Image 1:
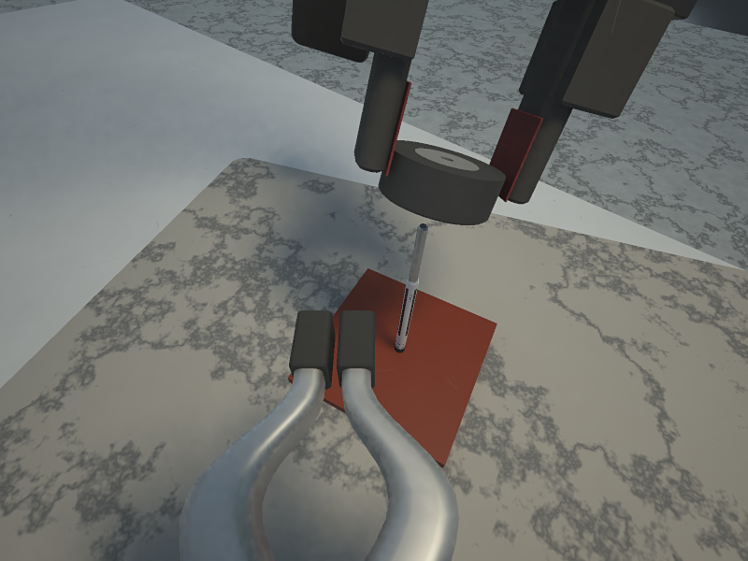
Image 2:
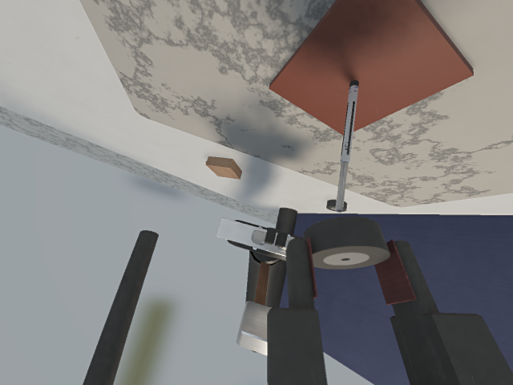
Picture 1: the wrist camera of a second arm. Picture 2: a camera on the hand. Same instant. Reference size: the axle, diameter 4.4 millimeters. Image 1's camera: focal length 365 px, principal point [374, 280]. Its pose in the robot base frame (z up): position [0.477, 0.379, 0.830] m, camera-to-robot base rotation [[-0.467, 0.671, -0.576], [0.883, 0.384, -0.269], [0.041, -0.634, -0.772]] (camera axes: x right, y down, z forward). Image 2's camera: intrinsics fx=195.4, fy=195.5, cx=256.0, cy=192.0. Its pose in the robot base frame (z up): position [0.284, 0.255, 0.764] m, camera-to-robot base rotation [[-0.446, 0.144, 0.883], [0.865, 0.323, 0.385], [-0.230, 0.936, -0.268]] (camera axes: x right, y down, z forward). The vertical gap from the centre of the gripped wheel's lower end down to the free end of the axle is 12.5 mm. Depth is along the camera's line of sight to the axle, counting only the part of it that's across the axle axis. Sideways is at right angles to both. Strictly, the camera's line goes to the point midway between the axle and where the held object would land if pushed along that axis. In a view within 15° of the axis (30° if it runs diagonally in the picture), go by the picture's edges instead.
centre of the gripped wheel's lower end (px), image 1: [432, 201]
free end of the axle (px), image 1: [423, 226]
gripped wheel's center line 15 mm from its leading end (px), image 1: [446, 161]
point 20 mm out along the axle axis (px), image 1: [431, 184]
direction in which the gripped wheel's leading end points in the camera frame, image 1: [-0.23, 0.83, 0.50]
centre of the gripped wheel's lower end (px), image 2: [339, 232]
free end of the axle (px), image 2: [338, 211]
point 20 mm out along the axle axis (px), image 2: [334, 244]
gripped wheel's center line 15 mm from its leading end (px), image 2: [345, 257]
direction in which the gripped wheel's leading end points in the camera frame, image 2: [0.03, -0.82, 0.57]
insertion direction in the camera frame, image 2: [0.23, -0.94, 0.27]
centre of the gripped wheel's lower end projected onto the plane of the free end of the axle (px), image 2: [341, 212]
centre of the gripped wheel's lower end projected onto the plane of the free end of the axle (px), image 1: [427, 226]

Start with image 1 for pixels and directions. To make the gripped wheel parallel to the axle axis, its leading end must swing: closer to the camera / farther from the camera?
farther

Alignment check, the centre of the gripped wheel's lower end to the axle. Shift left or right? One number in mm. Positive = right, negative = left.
-1.8

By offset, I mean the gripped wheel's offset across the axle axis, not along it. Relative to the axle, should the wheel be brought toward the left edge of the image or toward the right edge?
It should be brought toward the left edge.

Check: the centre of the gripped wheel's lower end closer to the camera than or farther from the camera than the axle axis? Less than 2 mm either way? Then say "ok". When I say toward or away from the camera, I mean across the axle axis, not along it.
ok

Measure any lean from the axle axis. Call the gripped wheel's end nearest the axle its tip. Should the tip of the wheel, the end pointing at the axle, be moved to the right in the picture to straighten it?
Yes

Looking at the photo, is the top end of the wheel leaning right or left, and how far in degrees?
Right, 7°
